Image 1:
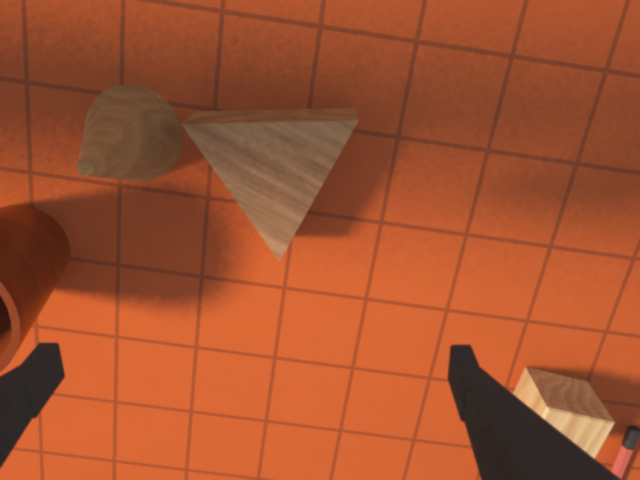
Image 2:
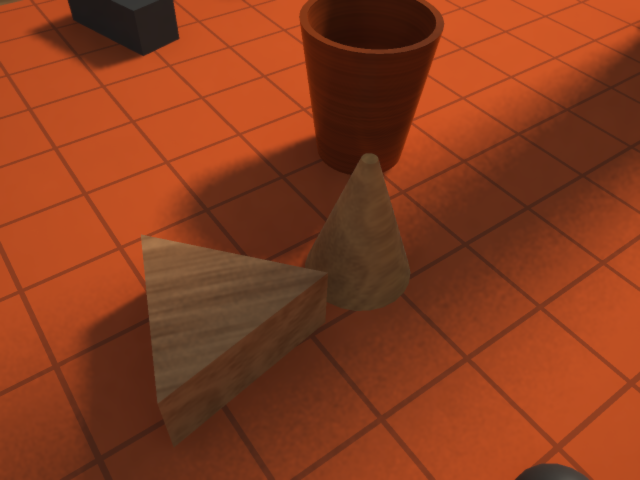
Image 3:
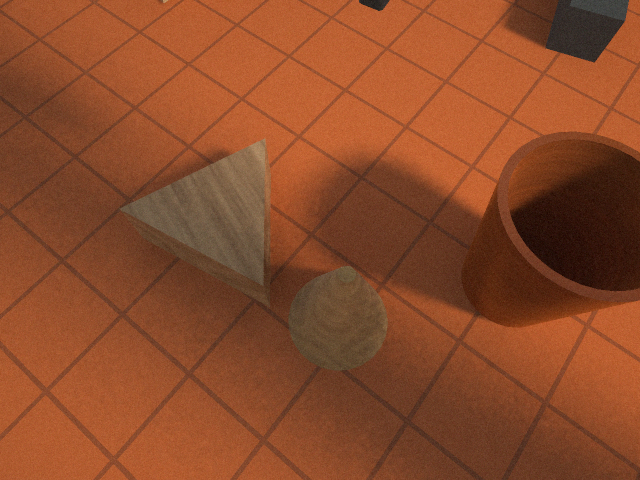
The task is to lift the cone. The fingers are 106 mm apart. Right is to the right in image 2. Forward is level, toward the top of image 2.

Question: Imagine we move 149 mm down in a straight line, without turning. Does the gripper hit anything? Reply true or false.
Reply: true
